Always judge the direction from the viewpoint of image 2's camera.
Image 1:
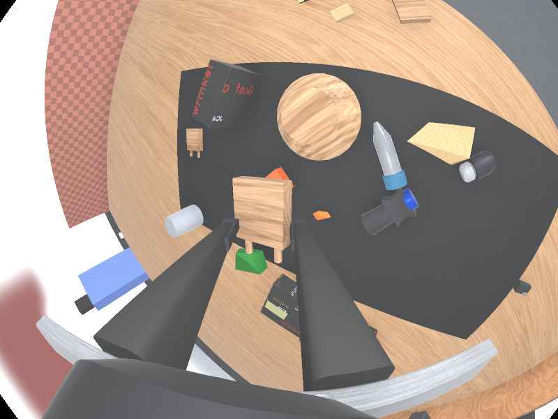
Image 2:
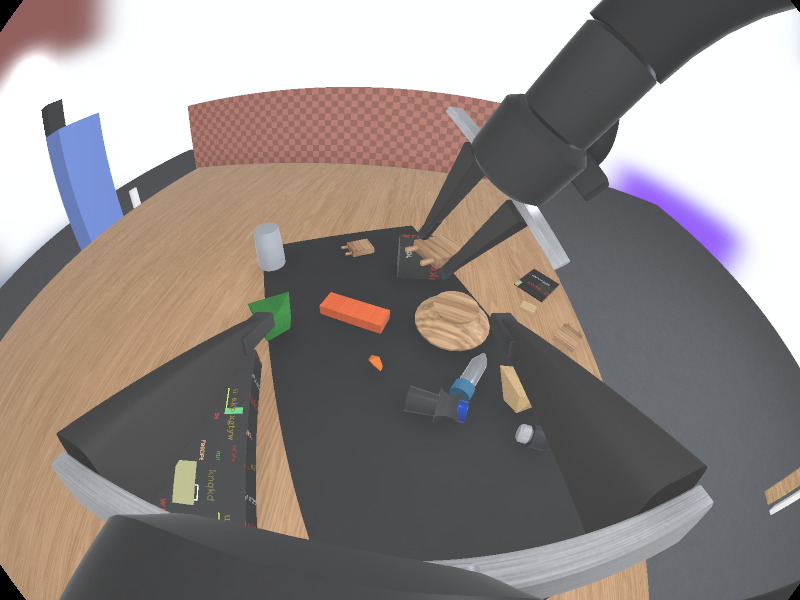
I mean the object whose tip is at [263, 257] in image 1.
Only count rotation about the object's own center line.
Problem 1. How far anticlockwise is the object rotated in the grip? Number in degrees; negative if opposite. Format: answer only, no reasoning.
29
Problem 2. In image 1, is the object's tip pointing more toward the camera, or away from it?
Away
